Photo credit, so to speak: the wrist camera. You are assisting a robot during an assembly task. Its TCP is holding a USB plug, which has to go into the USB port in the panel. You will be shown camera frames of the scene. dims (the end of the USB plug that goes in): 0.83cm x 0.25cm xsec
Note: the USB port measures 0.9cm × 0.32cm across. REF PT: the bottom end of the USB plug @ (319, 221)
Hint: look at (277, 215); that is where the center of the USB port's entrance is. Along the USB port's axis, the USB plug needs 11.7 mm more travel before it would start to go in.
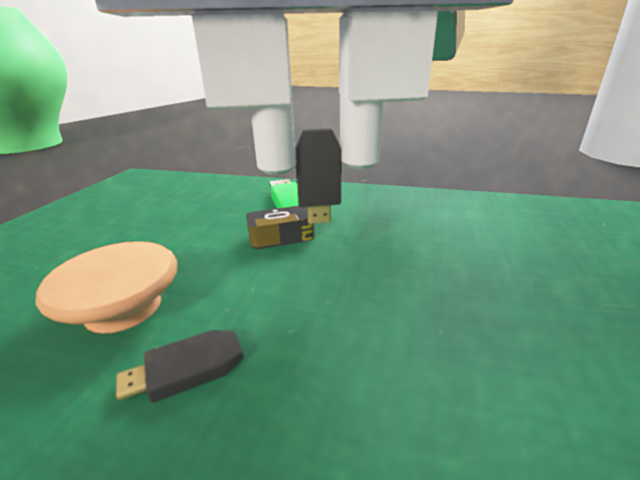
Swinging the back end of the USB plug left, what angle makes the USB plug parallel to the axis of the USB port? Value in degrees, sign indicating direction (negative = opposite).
0
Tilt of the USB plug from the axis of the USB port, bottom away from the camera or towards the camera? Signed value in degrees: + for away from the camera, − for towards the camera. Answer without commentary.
-1
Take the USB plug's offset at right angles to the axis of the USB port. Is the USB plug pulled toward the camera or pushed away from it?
pulled
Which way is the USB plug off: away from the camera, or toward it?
toward
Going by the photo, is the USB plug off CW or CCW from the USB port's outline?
It's off 9° CW.
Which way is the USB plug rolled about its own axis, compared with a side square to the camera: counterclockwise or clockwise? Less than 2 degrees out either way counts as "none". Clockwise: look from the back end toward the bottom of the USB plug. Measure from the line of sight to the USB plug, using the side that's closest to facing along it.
counterclockwise
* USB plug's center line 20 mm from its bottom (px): (318, 166)
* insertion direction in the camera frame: [0.03, 0.87, 0.49]
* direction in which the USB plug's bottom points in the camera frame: [0.02, 0.88, 0.47]
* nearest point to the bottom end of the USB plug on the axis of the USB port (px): (274, 190)
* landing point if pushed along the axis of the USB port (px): (320, 250)
